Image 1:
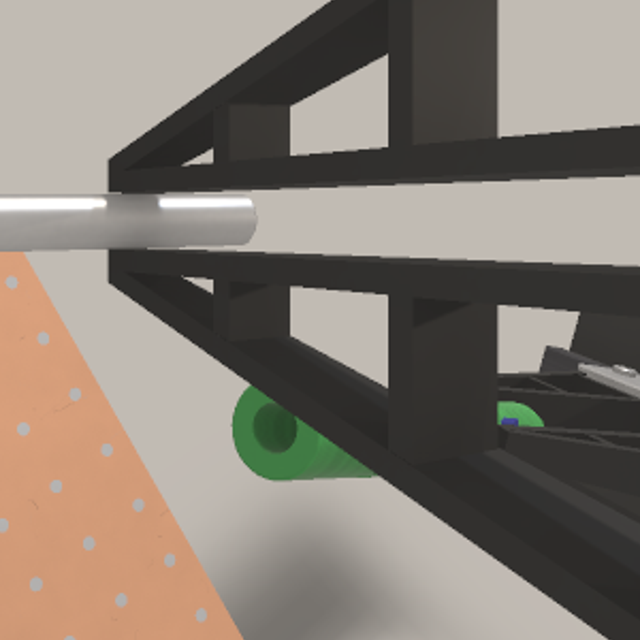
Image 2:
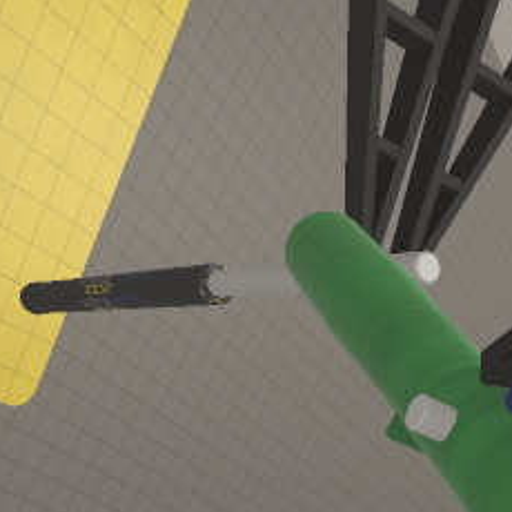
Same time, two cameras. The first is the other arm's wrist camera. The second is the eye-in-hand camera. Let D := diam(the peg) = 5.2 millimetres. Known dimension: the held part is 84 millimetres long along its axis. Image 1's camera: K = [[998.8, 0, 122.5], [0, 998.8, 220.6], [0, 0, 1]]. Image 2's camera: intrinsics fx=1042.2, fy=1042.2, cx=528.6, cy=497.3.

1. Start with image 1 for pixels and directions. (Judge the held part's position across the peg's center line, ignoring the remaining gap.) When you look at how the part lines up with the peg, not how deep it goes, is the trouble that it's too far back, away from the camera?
Yes
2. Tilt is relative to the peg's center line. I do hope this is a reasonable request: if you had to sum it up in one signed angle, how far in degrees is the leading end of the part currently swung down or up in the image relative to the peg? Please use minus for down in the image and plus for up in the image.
+7.4°
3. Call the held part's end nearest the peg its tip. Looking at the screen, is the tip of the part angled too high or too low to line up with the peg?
Too high
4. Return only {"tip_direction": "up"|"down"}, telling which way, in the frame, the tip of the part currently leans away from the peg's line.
{"tip_direction": "up"}
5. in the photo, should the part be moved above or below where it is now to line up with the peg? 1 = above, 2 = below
1
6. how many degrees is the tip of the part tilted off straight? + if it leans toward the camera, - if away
+26.4°
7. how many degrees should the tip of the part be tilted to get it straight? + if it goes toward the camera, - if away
-26.4°
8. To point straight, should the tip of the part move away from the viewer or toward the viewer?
away
